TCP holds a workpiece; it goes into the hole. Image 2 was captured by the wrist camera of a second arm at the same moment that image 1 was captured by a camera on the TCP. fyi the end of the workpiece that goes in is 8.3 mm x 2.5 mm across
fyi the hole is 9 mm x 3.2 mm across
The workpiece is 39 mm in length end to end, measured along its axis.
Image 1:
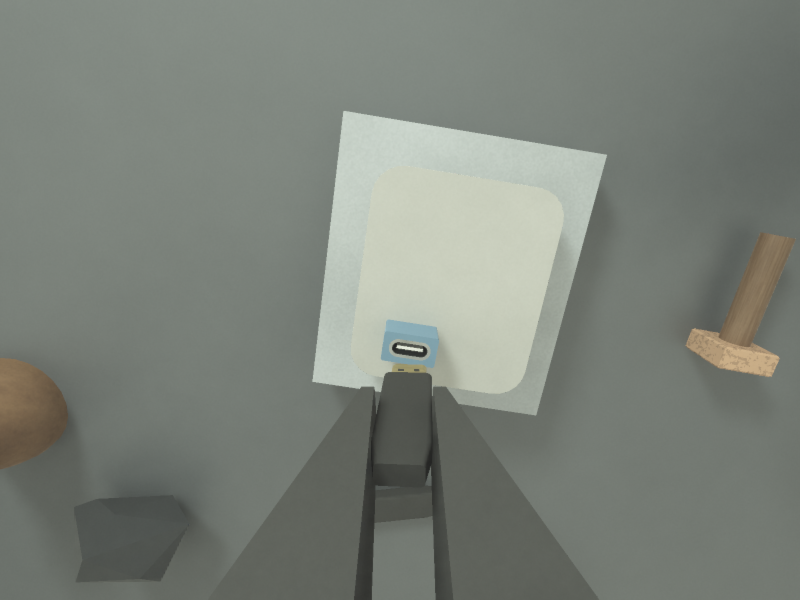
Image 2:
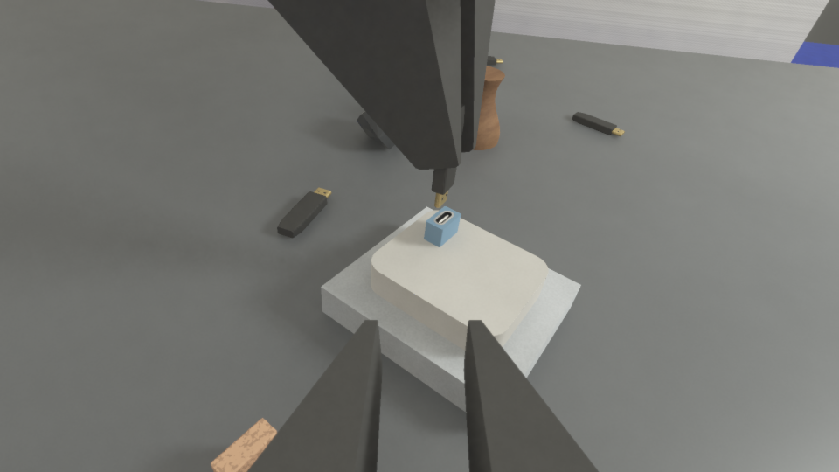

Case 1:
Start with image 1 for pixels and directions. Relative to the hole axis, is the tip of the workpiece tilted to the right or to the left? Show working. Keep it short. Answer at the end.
Tip at (409, 368)
30 mm back along its center line: (402, 443)
If it were straight, that would be at (409, 439)
The difference has a component of 7.5 px to the left
At about 5.59 px/mm, that's 7.5 / 5.59 = 1.3 mm
Its back end leans asin(1.3 / 30) = 2° that way, so its tip points to the right
So: Right
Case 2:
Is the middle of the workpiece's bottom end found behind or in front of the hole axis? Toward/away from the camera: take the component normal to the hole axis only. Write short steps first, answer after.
Image 1: tip at (409, 368), hole at (409, 349)
Image 2: tip at (440, 203), hole at (443, 217)
Let g be the gap along the axis, d the offset away from image 1's camera, and s the offset to the right in image 1
s ≈ -0.1 mm
In image 1 it looks 4.5 mm out along the axis: 0.38 g + 0.92 d = 4.5
In image 2 it looks 5.3 mm out along the axis: 0.8 g + 0.19 d - 0.57 s = 5.3
Solving: g = 6.0 mm, d = 2.4 mm
So: Behind
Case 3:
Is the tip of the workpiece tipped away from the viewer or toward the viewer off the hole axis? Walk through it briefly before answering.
Tip at (409, 368)
30 mm back along its center line: (402, 443)
If it were straight, that would be at (409, 439)
The difference has a component of 3.9 px away from the viewer
At about 4.88 px/mm, that's 3.9 / 4.88 = 0.8 mm
Its back end leans asin(0.8 / 30) = 2° that way, so its tip points toward the viewer
So: Toward
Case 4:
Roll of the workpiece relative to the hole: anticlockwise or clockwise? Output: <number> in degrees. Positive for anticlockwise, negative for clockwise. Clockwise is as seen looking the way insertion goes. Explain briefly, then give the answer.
Across its tip, its midline runs from (392, 368) to (426, 368)
Matched to the hole, that would run from (392, 365) to (426, 371)
So it's rolled about 9° anticlockwise
So: +9
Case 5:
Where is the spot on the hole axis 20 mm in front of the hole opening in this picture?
(409, 386)
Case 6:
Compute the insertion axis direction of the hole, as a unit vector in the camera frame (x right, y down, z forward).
[0.02, -0.28, 0.96]
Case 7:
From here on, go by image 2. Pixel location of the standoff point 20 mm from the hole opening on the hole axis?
(451, 174)
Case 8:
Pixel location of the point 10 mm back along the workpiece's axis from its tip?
(443, 180)
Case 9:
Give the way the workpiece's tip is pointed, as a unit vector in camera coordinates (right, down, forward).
[-0.09, 0.79, 0.60]
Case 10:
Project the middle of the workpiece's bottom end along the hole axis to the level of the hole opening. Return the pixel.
(438, 215)
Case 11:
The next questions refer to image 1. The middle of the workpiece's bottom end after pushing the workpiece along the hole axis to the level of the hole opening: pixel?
(409, 358)
